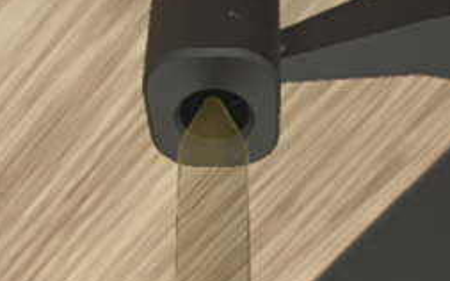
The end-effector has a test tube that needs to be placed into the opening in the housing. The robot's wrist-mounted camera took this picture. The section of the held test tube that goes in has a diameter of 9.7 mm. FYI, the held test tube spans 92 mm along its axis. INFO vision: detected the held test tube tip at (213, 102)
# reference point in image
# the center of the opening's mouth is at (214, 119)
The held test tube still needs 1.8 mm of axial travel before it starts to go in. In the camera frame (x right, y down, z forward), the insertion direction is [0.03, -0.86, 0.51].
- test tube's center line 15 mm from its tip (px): (212, 185)
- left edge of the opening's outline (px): (179, 117)
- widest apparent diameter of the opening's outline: 70 px
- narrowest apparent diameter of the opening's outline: 50 px
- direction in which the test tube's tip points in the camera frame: [0.00, -0.88, 0.47]
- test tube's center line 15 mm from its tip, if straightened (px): (209, 182)
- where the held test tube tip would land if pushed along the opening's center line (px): (213, 93)

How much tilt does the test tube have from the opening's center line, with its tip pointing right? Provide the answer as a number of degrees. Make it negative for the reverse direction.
-2

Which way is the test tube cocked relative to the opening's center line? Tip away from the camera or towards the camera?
towards

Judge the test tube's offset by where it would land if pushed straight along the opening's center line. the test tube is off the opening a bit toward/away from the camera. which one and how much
toward, 5.1 mm

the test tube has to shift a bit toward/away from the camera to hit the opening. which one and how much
away, 5.1 mm
